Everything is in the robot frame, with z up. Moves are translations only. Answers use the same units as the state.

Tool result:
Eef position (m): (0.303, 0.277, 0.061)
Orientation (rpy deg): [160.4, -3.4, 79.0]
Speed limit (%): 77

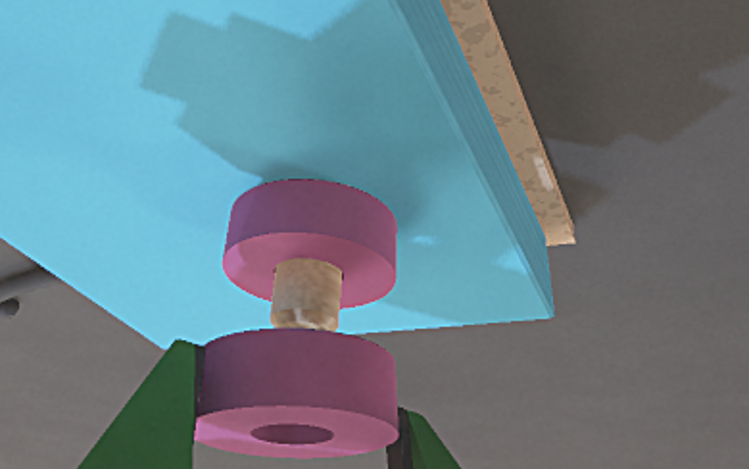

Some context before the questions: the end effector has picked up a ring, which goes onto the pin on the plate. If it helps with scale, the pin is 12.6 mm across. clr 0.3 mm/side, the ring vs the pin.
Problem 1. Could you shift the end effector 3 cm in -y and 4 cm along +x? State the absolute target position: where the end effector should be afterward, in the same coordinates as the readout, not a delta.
(0.343, 0.247, 0.061)
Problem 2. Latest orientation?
[160.4, -3.4, 79.0]
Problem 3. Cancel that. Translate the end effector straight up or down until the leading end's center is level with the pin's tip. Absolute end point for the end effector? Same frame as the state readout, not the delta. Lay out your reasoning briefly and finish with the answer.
Now at (0.303, 0.277, 0.061)
Move by (0.000, 0.000, -0.008)
x: 0.303 + 0.000 = 0.303
y: 0.277 + 0.000 = 0.277
z: 0.061 - 0.008 = 0.053
So: (0.303, 0.277, 0.053)
